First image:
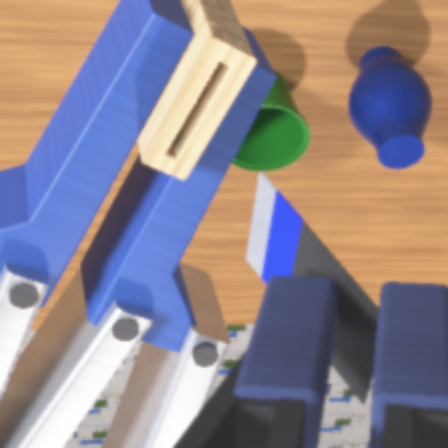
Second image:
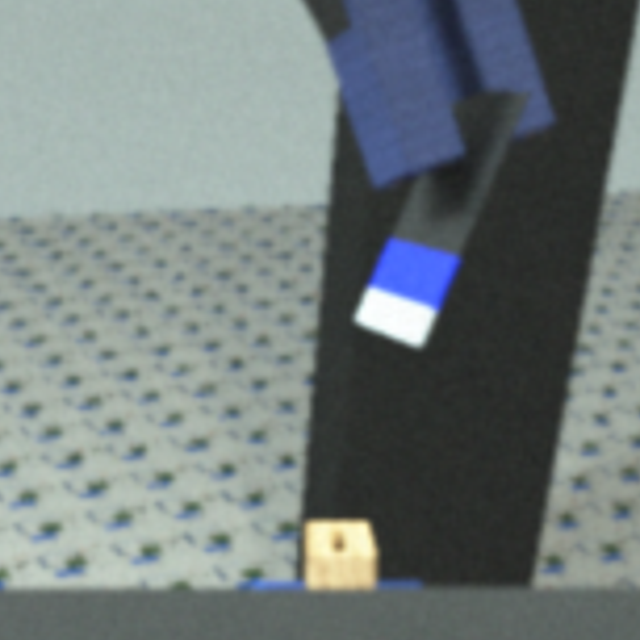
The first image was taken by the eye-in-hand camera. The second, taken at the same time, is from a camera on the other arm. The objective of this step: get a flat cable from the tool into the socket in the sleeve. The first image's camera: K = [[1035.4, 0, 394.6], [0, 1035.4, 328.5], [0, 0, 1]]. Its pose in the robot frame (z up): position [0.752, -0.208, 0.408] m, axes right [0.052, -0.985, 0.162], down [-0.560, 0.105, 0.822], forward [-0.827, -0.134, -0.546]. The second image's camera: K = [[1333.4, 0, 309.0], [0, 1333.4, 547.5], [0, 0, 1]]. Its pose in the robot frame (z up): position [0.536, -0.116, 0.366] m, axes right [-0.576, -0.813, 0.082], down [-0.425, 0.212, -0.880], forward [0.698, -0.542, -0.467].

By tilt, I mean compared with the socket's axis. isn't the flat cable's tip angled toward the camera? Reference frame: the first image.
yes
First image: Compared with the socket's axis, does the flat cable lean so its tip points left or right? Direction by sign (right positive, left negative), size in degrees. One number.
-17
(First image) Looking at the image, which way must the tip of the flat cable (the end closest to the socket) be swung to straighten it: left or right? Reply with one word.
right
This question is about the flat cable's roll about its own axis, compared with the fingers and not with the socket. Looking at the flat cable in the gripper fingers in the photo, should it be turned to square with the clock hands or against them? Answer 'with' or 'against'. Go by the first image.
against
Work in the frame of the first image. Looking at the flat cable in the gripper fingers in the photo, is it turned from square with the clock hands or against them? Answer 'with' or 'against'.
with
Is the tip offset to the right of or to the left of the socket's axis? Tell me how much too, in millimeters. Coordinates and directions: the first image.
right, 2.9 mm
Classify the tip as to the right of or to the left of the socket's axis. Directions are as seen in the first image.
right
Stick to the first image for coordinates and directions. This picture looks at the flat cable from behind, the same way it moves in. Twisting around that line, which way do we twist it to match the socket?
Clockwise.
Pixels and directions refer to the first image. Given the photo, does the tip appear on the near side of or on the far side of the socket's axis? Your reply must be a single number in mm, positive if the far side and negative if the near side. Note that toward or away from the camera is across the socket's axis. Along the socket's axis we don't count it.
+4.6
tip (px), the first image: [253, 216]
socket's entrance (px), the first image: [198, 111]
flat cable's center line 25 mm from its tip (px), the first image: [359, 344]
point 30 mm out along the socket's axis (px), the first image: [230, 220]
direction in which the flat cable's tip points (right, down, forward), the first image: [-0.57, -0.67, 0.48]
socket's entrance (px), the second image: [339, 538]
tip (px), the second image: [387, 332]
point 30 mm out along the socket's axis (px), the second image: [340, 275]
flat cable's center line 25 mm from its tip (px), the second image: [479, 120]
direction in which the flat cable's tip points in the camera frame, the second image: [-0.39, 0.91, 0.15]
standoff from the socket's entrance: 23.6 mm
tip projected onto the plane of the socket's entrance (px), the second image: [385, 539]
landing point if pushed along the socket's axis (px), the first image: [226, 133]
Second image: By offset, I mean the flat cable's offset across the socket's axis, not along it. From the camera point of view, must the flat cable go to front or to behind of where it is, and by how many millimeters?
To behind, 1.0 mm
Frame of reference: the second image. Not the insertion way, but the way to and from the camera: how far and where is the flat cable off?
1.0 mm too close to the camera
